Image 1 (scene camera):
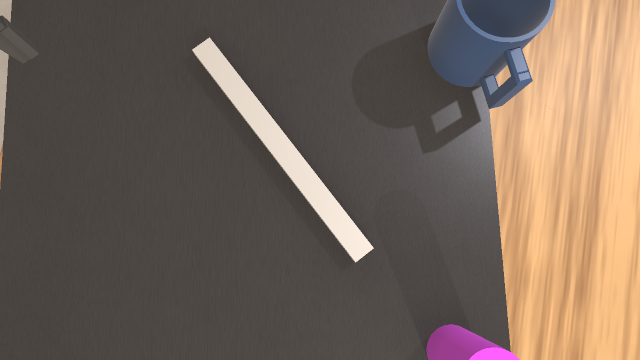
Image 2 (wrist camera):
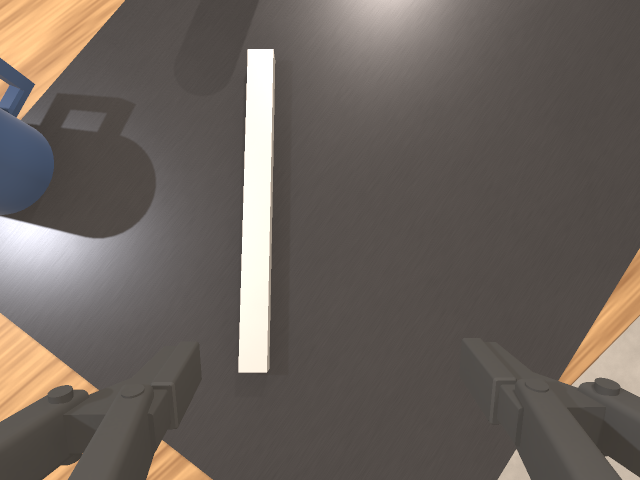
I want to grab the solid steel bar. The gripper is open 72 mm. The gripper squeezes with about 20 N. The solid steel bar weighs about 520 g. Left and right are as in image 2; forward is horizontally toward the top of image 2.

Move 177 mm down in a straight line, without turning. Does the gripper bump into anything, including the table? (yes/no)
yes
